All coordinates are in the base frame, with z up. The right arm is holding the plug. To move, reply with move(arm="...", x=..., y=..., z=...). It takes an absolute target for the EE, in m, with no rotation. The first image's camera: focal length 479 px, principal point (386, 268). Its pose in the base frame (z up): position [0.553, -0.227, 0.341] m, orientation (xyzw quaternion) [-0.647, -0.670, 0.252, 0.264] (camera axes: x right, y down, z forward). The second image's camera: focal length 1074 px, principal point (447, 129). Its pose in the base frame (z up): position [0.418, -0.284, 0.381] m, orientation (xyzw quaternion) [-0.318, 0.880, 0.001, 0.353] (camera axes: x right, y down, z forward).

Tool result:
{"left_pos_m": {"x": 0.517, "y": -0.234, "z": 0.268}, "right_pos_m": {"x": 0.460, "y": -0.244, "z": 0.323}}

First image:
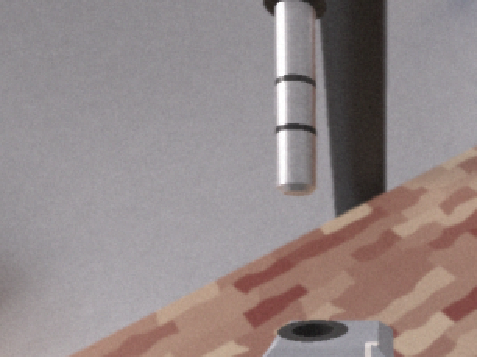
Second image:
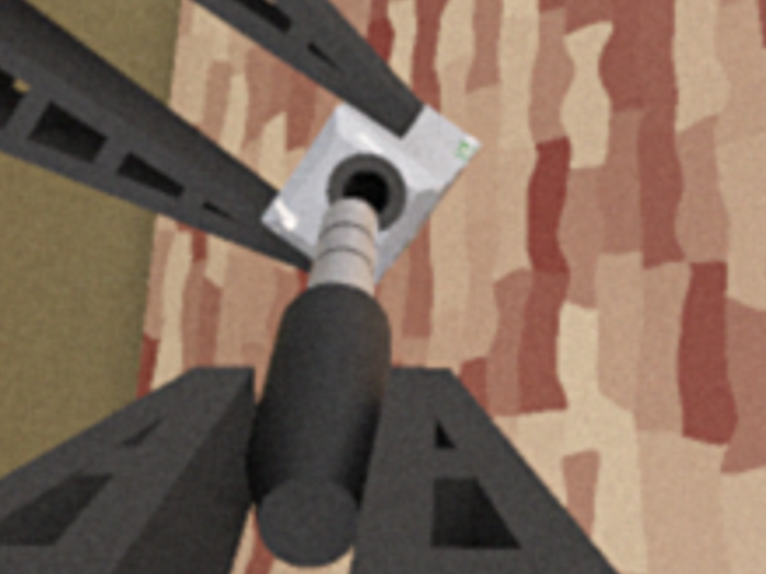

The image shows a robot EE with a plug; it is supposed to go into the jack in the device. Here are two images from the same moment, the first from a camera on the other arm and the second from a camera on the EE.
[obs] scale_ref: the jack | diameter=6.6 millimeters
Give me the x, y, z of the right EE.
{"x": 0.460, "y": -0.244, "z": 0.323}
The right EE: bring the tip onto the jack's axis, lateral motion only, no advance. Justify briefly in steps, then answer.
Now at {"x": 0.460, "y": -0.244, "z": 0.323}
Move by {"x": 0.002, "y": 0.002, "z": 0.001}
x: 0.460 + 0.002 = 0.462
y: -0.244 + 0.002 = -0.242
z: 0.323 + 0.001 = 0.324
Answer: move(arm="right", x=0.462, y=-0.242, z=0.324)
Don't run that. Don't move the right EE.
move(arm="right", x=0.460, y=-0.244, z=0.323)
